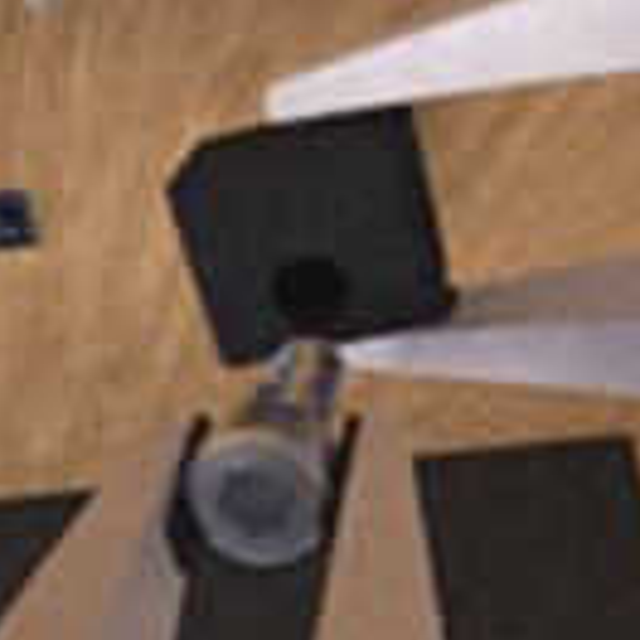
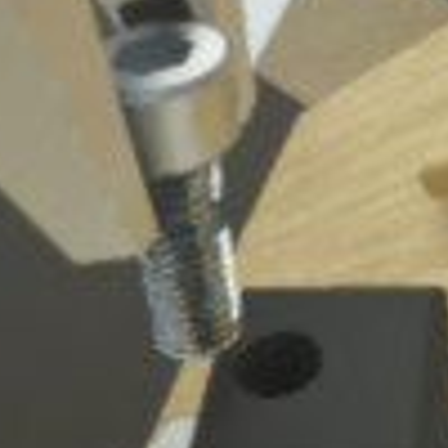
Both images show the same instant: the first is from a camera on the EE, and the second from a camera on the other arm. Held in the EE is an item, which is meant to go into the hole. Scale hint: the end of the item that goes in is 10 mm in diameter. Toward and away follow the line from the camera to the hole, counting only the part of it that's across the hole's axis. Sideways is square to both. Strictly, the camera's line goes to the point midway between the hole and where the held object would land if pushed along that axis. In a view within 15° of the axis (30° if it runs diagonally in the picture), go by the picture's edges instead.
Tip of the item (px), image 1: x=311, y=372
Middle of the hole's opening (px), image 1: x=310, y=293
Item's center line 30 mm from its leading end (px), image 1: x=266, y=475
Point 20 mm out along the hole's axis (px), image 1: x=292, y=360
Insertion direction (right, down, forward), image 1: [-0.06, -0.50, 0.86]
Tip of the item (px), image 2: x=197, y=332
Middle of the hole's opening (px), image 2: x=278, y=363
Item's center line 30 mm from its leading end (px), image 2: x=161, y=109
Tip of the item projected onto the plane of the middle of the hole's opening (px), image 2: x=203, y=350
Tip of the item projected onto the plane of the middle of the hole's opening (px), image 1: x=313, y=362
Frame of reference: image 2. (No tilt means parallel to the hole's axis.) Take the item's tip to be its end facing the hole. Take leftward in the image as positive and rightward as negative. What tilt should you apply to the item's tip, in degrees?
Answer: -6°
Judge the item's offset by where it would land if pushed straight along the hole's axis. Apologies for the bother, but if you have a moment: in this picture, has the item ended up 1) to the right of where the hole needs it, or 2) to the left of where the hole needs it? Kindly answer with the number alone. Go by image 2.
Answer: 2
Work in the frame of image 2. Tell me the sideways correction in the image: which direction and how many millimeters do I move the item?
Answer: Right, 7.9 mm
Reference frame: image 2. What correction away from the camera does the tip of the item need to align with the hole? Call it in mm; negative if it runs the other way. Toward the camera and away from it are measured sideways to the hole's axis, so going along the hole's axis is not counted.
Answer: -5.8
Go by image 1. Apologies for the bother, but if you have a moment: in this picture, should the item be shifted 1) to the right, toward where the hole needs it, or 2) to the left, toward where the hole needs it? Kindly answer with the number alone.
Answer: 2
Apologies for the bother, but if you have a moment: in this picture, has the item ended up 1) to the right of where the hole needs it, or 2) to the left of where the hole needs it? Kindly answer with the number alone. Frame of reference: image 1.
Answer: 1
